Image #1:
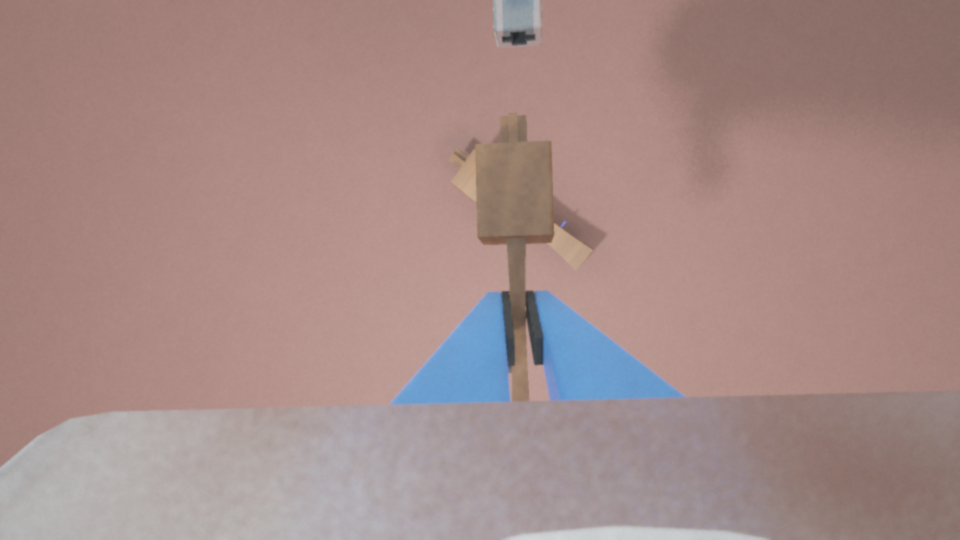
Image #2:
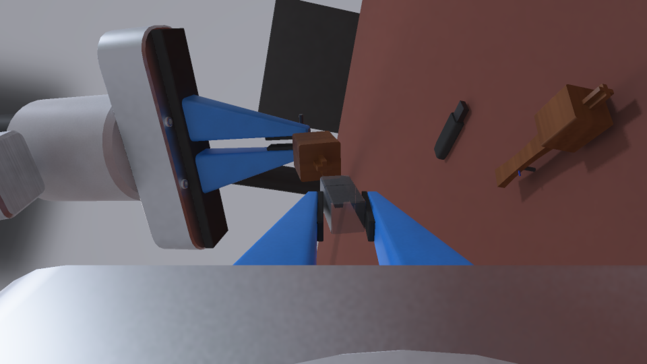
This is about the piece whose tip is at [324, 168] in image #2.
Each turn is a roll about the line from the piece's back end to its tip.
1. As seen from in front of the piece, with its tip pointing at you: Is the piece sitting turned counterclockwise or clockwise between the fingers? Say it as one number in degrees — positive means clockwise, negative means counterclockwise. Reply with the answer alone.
4
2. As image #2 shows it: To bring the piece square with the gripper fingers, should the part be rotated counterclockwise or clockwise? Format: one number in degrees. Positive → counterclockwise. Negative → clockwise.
4
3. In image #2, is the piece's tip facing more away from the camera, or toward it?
toward
